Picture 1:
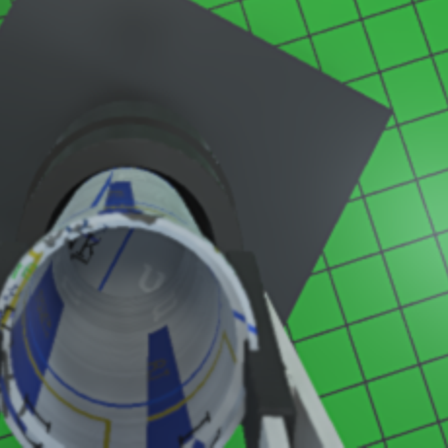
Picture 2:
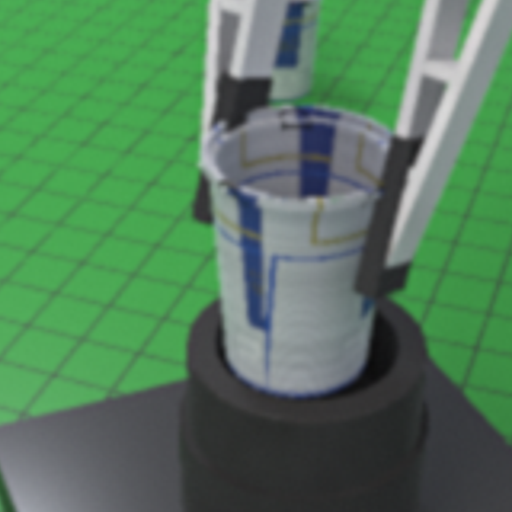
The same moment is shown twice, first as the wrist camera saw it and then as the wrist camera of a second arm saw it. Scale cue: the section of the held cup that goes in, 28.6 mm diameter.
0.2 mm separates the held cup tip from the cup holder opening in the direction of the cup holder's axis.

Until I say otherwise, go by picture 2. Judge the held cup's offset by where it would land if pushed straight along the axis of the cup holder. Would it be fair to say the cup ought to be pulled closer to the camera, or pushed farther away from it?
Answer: pushed
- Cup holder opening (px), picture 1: [129, 255]
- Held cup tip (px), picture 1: [126, 233]
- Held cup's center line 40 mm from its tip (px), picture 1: [123, 324]
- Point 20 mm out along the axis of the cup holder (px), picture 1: [128, 296]
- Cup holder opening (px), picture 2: [307, 341]
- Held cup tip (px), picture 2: [296, 352]
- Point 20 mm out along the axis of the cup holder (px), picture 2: [310, 262]
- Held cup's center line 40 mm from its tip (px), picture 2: [302, 184]
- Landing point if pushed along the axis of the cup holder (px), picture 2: [296, 353]
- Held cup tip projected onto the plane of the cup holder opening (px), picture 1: [126, 232]

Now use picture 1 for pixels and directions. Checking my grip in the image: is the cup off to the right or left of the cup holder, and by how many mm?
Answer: Left, 0.8 mm

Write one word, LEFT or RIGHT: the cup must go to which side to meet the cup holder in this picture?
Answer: RIGHT
